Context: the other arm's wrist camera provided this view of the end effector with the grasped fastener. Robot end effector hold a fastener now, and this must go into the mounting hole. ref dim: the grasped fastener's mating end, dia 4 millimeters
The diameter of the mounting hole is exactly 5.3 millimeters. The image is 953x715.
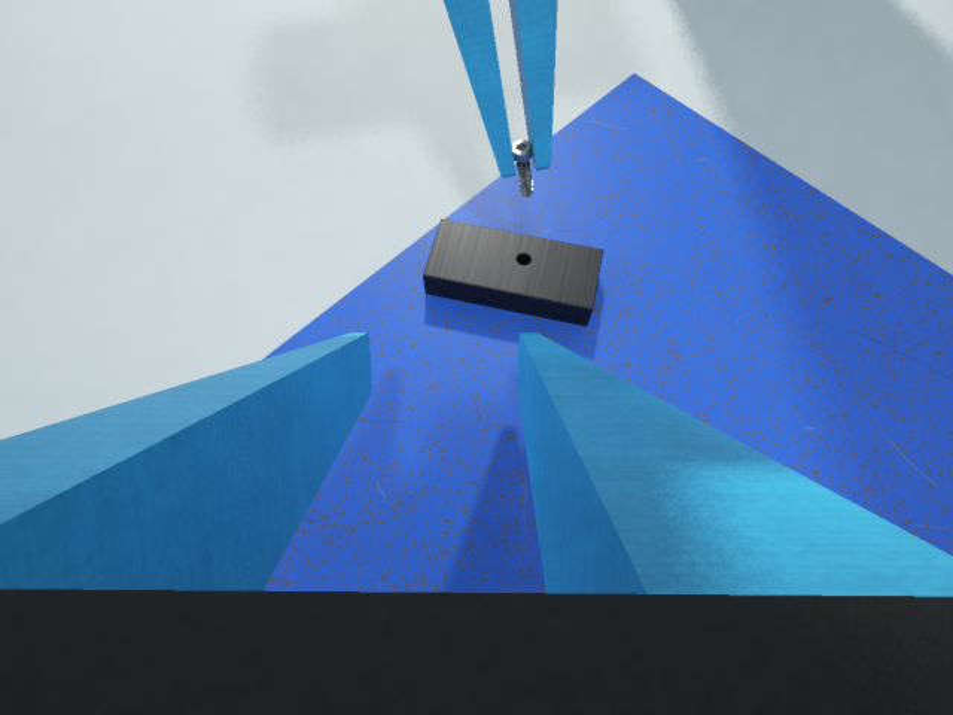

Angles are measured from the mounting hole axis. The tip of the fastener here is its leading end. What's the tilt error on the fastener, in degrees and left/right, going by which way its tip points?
9° right
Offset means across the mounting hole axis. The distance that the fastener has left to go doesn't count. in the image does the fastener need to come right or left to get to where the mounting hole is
right
